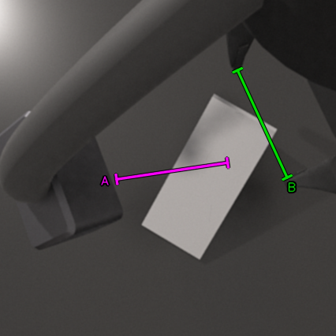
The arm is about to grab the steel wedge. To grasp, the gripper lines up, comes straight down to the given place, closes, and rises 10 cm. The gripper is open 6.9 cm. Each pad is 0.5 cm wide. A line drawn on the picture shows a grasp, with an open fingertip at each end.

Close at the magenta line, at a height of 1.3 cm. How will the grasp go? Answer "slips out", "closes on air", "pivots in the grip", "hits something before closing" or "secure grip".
hits something before closing
